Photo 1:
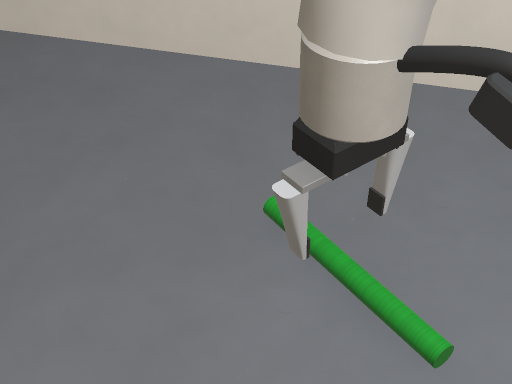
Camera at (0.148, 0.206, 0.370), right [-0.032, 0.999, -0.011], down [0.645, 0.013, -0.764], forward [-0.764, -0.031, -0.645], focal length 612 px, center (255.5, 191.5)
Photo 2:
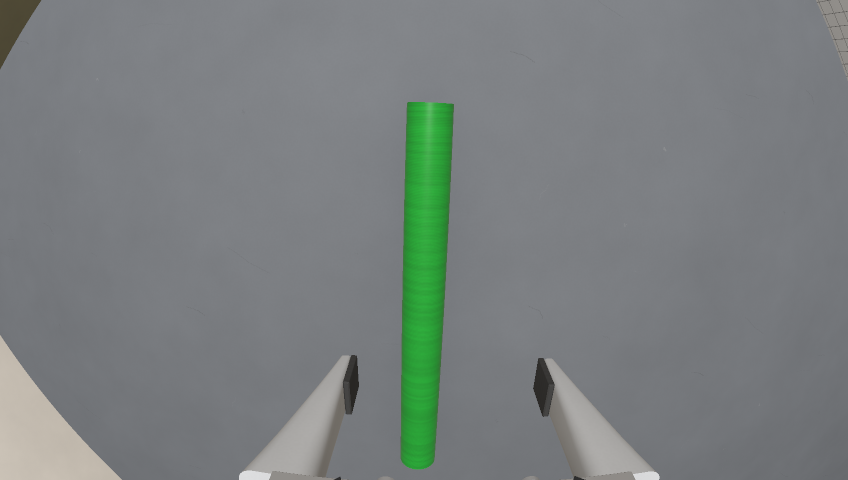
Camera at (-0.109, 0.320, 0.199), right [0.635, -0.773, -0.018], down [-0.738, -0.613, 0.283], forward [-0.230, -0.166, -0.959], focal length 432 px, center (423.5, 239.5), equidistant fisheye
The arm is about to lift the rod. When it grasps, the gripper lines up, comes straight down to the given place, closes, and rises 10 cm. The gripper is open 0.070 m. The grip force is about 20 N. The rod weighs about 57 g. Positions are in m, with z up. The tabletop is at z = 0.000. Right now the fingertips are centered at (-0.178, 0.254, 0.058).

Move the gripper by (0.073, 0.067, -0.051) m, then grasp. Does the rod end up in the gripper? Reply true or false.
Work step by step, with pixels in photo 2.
Open fingertips: (355, 108) and (512, 112)
Their height above the table: 0.007 m
Way in: clear.
The fingers overlap it by 0.013 m from their tips.
Width at the pads: 0.019 m
Once gripped, the pads press on it head-on.
Weight: about 57 g
Center of mass: (422, 313), 0.096 m horizontally from the middle of where it's gripped
The pads can hold that.
Answer: true

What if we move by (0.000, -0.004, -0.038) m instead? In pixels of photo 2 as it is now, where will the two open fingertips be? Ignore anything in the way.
(377, 331) and (524, 333)

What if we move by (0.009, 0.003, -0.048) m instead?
(379, 299) and (523, 302)

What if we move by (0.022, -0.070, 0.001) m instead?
(522, 424) and (665, 412)

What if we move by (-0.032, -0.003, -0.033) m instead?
(336, 377) and (479, 381)

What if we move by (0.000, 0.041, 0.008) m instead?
(264, 317) and (458, 326)

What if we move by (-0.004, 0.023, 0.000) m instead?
(305, 342) and (487, 349)
